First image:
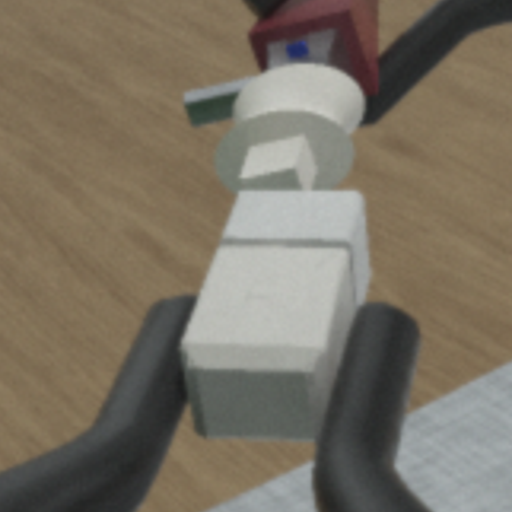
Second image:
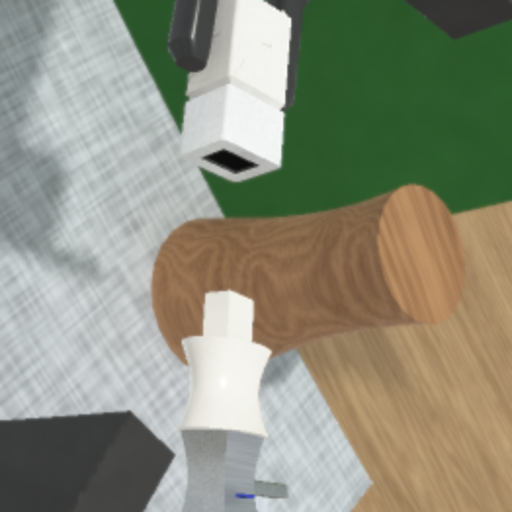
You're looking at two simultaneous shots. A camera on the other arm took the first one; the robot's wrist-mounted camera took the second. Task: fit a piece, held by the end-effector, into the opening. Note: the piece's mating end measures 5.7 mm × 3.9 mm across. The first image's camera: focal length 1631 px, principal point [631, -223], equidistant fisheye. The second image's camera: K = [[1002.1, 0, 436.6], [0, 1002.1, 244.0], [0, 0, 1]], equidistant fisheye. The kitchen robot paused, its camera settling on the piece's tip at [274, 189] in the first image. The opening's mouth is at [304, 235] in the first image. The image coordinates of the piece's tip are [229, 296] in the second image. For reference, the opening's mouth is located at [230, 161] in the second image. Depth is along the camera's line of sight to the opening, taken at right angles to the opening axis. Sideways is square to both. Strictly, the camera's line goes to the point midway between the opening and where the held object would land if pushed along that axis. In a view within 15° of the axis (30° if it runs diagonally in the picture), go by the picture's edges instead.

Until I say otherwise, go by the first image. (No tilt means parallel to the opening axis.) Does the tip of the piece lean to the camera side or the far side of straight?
It leans to the camera side, by 2°.
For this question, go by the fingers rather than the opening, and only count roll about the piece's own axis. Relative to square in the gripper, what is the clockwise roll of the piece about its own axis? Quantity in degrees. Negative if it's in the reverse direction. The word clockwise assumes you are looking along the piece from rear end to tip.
-21
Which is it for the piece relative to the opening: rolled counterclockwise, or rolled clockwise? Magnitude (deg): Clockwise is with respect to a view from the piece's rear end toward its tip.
Clockwise, 13°
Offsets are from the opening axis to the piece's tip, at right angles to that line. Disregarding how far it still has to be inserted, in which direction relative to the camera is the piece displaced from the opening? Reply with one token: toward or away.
away
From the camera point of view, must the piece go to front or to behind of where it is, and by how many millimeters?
To front, 6.4 mm
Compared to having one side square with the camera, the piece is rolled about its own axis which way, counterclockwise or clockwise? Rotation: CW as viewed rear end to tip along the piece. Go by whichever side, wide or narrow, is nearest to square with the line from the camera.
Clockwise
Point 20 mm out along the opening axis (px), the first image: [336, 128]
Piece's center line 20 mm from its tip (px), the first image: [300, 102]
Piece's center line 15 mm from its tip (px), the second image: [223, 410]
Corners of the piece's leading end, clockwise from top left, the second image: [205, 292], [230, 290], [253, 300], [229, 302]
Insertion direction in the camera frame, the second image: [0.00, -0.94, 0.34]
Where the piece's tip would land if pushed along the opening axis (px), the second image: [237, 184]
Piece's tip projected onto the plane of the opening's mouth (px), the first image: [242, 279]
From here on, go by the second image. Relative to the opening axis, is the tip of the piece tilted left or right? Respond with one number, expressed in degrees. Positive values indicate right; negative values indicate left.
0
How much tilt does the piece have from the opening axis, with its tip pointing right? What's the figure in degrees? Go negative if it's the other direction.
0
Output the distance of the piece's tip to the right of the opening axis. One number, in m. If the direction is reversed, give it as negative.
0.0013
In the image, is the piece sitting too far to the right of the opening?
Yes
